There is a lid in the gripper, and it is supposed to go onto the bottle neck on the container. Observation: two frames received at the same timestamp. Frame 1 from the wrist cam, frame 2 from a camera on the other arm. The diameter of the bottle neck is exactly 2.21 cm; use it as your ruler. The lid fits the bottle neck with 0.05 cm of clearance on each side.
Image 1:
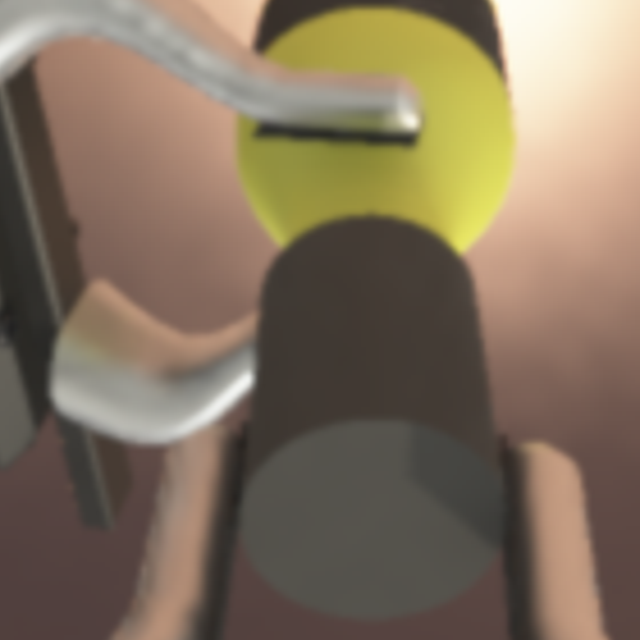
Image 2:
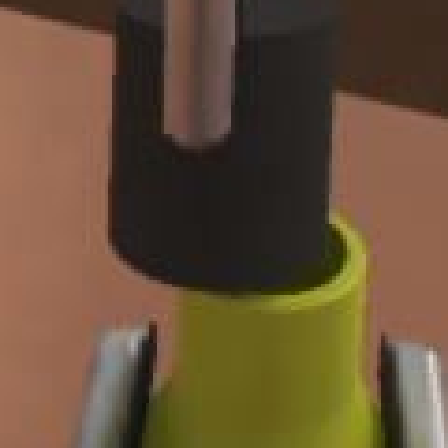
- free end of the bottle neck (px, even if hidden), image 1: (365, 338)
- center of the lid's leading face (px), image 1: (368, 301)
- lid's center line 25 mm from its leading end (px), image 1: (372, 493)
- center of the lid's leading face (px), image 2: (217, 229)
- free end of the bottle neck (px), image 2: (272, 246)
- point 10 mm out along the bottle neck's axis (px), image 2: (275, 166)
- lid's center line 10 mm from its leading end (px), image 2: (221, 148)
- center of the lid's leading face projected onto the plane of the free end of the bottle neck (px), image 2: (217, 237)
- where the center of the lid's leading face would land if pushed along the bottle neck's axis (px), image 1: (368, 294)
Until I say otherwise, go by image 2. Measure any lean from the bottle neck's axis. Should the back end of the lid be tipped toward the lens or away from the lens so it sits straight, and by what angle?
Toward the lens, 3°
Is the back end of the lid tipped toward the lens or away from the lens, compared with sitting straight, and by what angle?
Away from the lens, 3°
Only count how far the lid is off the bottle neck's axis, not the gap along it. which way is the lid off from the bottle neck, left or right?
left
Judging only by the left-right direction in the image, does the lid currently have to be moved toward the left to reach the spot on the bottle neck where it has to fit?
No
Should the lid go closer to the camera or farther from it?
Closer
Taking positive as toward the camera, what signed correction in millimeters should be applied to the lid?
+1.3 mm
